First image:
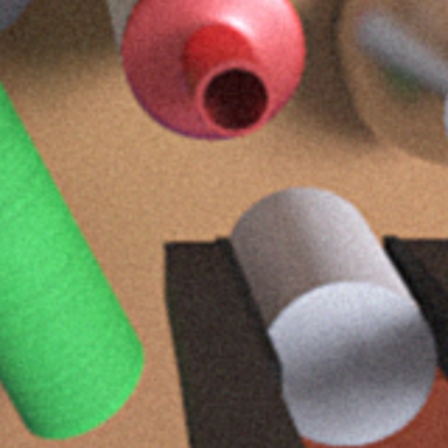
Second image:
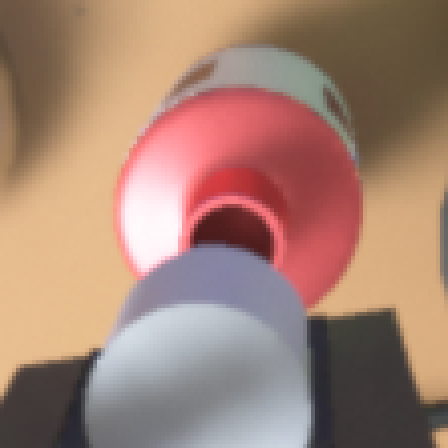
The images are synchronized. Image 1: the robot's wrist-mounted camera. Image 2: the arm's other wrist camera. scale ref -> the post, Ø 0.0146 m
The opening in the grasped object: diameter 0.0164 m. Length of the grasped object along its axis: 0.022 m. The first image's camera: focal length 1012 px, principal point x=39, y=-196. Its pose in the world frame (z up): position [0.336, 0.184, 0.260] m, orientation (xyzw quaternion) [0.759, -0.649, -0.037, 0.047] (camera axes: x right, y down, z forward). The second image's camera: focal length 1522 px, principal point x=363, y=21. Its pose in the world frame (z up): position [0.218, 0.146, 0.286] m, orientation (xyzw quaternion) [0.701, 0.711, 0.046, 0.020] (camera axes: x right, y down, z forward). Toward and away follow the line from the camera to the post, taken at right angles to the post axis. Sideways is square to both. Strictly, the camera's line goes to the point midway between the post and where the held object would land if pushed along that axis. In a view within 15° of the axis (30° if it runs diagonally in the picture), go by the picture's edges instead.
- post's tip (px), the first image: x=235, y=99
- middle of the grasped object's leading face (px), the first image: x=298, y=256
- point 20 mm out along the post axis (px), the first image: x=259, y=150
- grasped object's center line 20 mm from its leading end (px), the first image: x=343, y=355
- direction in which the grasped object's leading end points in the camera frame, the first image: [0.00, -0.12, 0.99]
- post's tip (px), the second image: x=231, y=247
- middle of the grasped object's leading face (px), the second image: x=213, y=339
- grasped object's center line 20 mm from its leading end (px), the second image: x=199, y=406
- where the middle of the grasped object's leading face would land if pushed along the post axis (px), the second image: x=235, y=233
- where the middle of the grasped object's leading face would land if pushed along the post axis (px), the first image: x=231, y=109

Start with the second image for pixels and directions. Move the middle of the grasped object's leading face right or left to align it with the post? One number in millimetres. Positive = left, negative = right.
0

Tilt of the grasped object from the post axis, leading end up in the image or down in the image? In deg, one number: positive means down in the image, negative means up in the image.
0

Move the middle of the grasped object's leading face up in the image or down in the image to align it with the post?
down

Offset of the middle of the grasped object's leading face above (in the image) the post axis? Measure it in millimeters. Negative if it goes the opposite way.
2
